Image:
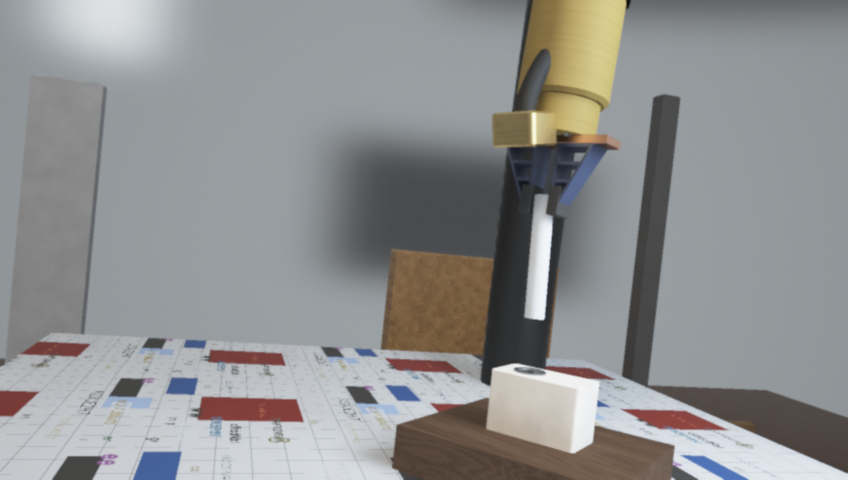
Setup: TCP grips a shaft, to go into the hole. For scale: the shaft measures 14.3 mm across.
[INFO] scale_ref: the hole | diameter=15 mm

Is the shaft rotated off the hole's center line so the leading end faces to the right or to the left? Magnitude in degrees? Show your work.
Leading end at (534, 318)
50 mm back along its center line: (540, 249)
If it were straight, that would be at (541, 249)
The difference has a component of 1.7 px to the left
At about 1.39 px/mm, that's 1.7 / 1.39 = 1.2 mm
Its top leans asin(1.2 / 50) = 1° that way, so its leading end points to the right
=> right, 1°
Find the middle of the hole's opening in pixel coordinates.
(529, 370)
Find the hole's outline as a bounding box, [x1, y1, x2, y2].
[519, 368, 540, 372]
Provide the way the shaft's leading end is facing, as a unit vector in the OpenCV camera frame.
[-0.09, 1.00, -0.01]
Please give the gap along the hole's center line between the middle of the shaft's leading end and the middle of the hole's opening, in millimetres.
39.0 mm
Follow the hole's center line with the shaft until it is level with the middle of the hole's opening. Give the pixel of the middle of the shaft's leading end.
(528, 371)
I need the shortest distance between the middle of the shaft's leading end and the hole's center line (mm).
3.7 mm
